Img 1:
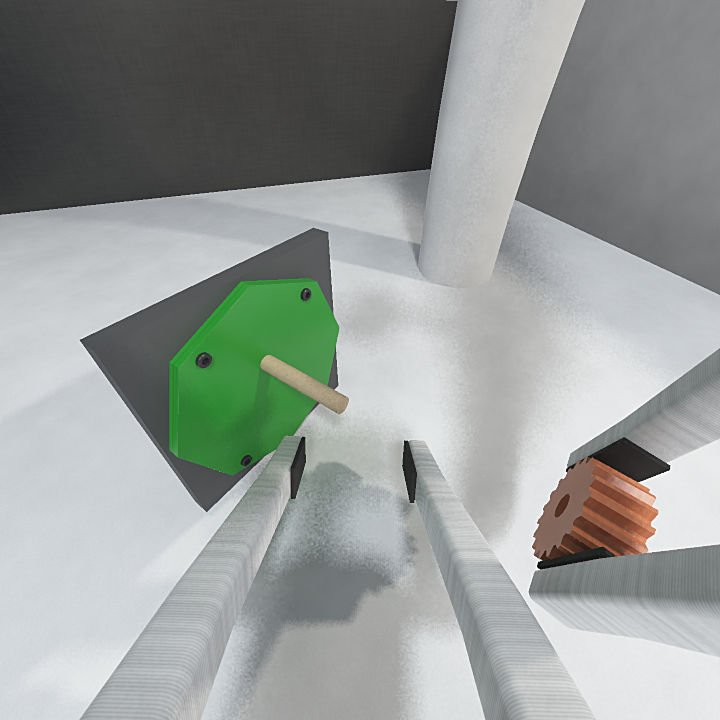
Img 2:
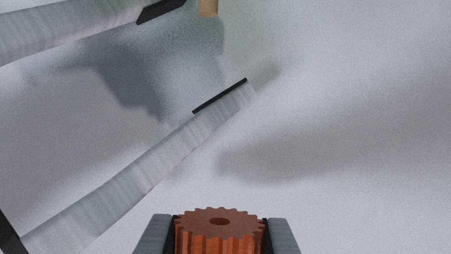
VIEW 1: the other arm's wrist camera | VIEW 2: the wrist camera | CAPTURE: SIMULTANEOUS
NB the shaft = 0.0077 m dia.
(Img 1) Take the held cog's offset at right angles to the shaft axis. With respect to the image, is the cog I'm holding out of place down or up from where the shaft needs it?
up
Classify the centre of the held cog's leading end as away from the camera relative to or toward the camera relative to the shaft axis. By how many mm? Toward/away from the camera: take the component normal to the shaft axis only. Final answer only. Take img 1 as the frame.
away, 4.6 mm
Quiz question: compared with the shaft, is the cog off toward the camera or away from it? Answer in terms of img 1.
Away from it
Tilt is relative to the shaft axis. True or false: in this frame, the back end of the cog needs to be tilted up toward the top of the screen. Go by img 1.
True
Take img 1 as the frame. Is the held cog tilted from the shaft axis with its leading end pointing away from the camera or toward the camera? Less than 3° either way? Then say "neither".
toward
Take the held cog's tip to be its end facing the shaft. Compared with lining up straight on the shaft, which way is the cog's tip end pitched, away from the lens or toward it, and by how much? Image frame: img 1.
Toward the lens, 5°
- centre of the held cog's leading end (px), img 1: [562, 505]
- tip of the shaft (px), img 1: [343, 405]
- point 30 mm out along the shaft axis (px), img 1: [408, 442]
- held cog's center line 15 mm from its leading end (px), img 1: [613, 536]
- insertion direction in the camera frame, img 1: [-0.81, -0.39, 0.43]
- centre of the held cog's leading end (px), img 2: [219, 221]
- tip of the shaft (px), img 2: [207, 14]
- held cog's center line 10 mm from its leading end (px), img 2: [218, 245]
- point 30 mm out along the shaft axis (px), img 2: [204, 91]
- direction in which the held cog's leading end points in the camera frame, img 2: [0.05, -0.99, -0.12]
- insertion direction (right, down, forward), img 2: [0.04, -1.00, -0.01]
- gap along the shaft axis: 80.8 mm
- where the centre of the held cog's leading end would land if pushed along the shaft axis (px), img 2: [227, 15]
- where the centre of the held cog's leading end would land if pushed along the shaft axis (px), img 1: [354, 394]
